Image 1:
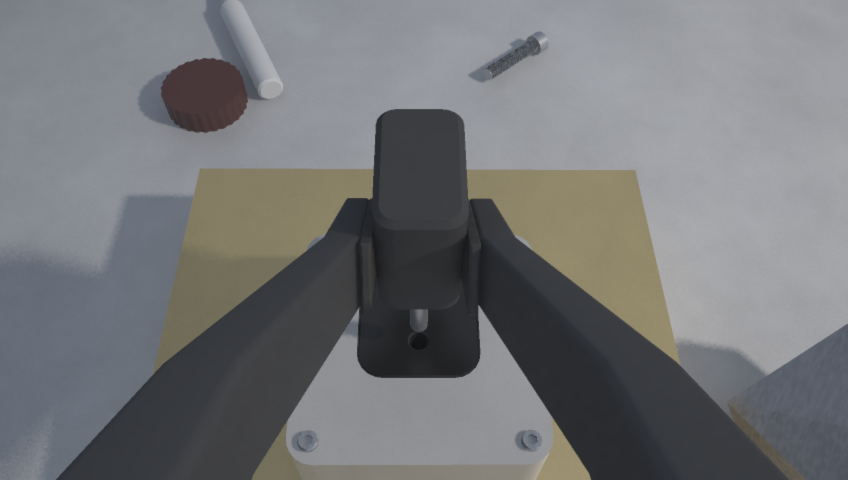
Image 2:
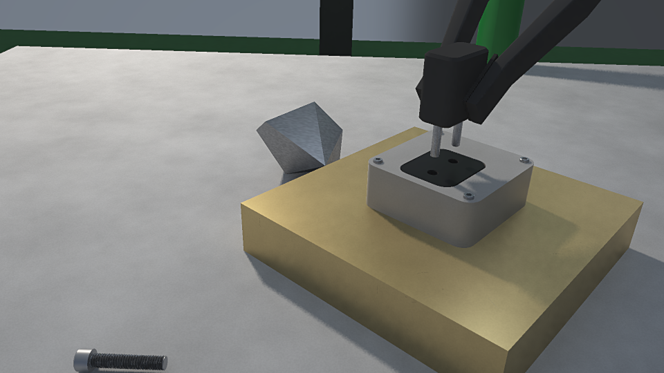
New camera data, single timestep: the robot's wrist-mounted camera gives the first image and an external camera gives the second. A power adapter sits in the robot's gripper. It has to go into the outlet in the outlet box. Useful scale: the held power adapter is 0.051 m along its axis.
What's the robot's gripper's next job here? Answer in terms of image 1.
It's lined up and straight, so guide it straight in.
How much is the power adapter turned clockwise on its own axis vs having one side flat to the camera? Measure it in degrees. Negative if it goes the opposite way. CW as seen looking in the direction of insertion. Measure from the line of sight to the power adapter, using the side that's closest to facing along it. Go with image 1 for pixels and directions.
-1
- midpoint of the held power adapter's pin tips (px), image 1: (418, 292)
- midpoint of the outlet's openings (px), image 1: (418, 308)
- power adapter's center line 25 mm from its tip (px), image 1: (419, 236)
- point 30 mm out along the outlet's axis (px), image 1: (419, 246)
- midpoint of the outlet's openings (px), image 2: (443, 166)
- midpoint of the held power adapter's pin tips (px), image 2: (445, 150)
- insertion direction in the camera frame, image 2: [-0.03, 0.88, 0.47]
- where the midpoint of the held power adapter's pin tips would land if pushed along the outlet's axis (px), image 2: (443, 166)
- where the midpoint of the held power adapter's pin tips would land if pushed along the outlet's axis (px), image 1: (418, 308)
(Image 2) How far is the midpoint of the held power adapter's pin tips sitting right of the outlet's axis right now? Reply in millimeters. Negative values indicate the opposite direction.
0
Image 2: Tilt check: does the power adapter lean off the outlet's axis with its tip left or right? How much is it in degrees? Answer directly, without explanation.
0°
